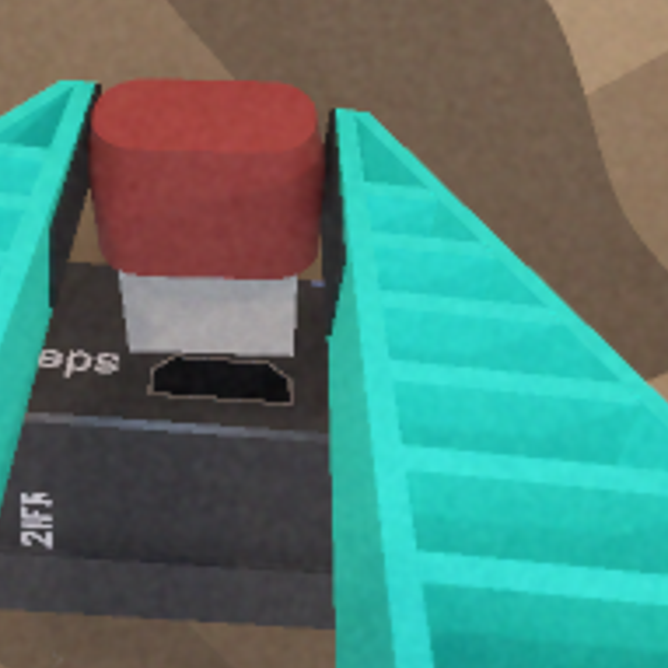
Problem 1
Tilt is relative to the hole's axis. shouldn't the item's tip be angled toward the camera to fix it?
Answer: yes
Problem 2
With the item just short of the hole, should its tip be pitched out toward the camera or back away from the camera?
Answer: Out toward the camera
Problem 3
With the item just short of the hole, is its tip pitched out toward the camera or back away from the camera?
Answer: Back away from the camera
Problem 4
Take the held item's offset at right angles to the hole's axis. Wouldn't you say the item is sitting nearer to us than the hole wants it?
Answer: Yes
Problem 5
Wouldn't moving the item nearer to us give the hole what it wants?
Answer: No
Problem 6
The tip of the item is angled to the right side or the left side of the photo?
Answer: It is angled to the right side.
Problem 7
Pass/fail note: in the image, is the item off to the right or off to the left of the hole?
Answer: Off to the left
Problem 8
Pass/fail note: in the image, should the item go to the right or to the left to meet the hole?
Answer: To the right
